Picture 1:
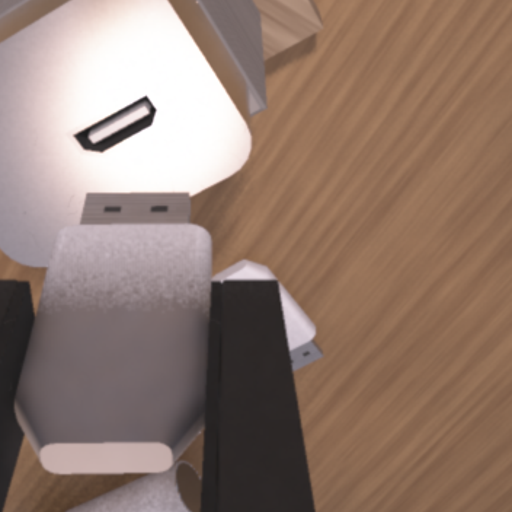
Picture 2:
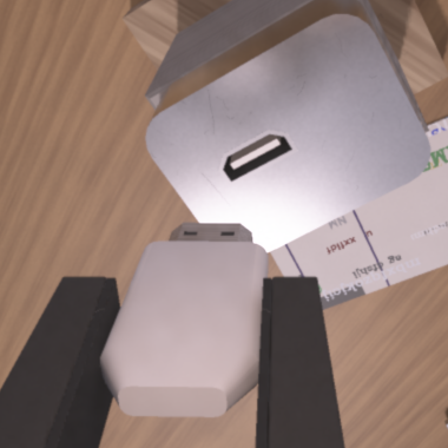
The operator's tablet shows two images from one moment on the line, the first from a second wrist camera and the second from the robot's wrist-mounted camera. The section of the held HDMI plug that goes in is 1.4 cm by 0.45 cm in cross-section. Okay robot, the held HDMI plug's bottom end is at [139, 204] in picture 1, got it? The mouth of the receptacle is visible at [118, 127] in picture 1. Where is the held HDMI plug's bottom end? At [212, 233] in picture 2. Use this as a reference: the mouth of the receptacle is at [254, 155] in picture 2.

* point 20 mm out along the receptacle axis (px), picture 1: [103, 189]
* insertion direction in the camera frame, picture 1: [-0.01, -0.56, 0.83]
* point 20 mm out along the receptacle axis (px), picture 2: [250, 201]
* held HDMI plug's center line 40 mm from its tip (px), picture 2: [176, 384]
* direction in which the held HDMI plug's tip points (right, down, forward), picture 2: [0.02, -0.47, 0.88]
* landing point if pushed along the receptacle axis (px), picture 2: [225, 165]
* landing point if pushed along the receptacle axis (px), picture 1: [154, 115]

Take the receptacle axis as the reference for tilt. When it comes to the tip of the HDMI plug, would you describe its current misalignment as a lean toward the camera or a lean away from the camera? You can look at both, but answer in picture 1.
Toward

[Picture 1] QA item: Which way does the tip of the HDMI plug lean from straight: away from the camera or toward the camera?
The tip leans 3° toward the camera.

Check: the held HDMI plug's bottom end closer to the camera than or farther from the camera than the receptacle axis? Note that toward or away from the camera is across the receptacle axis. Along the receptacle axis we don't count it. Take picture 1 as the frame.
closer

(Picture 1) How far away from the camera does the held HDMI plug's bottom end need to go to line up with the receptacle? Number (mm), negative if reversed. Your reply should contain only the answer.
3.6

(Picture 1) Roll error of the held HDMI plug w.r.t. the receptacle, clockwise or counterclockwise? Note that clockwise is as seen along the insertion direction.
clockwise

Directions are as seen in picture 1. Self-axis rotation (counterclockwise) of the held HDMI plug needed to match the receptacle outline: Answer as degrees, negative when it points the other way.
30

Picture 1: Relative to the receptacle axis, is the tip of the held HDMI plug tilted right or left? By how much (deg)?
left, 1 degree

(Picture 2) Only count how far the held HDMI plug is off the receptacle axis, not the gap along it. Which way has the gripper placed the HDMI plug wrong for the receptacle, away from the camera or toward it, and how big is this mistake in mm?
Away from the camera, 3.1 mm.

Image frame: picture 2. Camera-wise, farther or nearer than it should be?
Farther
